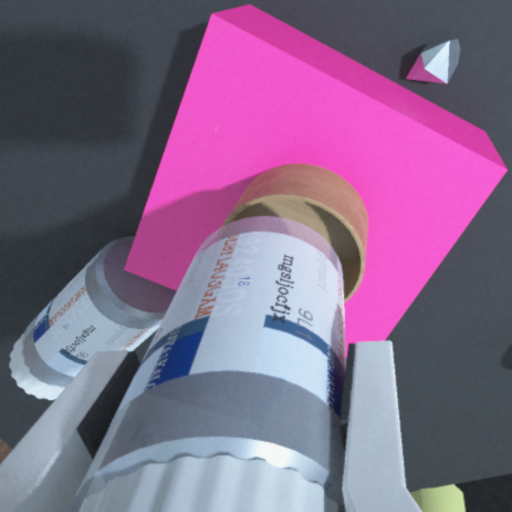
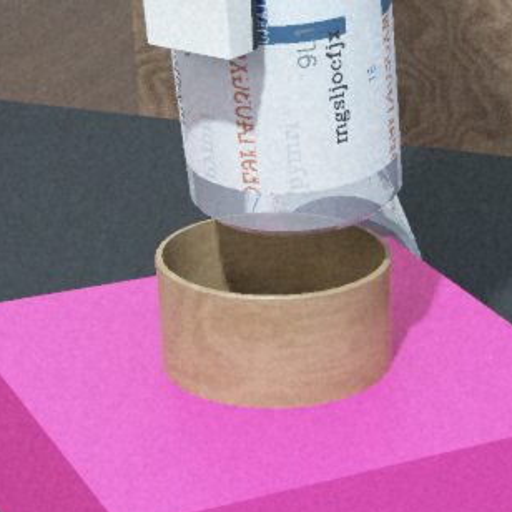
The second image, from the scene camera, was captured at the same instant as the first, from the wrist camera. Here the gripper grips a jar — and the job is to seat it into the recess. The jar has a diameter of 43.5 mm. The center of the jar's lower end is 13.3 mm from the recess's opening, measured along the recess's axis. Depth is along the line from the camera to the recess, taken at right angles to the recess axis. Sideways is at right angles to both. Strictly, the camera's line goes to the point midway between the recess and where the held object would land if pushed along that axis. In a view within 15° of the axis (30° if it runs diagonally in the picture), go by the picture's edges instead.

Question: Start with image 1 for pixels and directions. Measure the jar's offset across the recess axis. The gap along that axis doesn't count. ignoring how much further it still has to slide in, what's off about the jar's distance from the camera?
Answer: it's too close
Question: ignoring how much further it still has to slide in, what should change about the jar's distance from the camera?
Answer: make it farther
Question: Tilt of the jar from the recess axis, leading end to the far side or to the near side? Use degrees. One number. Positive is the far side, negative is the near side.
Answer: 3
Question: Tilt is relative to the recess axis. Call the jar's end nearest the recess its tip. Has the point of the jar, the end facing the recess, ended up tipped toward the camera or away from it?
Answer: Away from it
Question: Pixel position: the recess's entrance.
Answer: (290, 261)
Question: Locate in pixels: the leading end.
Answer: (269, 276)
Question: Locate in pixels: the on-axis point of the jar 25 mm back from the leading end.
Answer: (256, 339)
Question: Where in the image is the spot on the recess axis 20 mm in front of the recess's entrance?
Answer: (276, 303)
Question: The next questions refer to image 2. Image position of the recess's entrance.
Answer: (274, 252)
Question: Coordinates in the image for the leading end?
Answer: (297, 192)
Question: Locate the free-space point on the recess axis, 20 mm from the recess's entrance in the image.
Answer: (271, 160)
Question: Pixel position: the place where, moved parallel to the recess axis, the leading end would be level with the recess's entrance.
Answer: (299, 252)
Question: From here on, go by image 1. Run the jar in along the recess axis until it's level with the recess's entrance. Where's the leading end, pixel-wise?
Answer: (279, 251)
